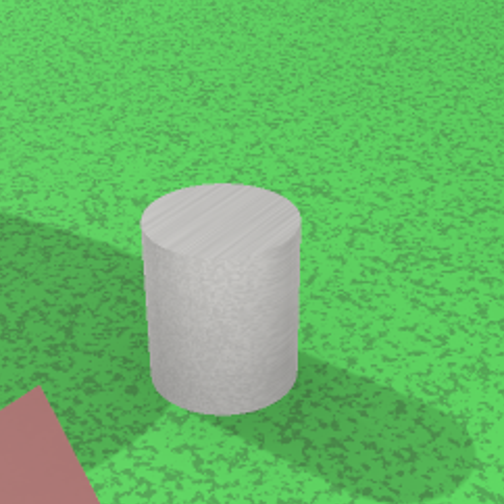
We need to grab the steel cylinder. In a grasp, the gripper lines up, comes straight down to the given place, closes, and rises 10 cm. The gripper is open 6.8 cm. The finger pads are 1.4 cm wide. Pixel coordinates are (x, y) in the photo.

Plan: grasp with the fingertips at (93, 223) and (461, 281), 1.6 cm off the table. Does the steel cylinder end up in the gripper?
No.
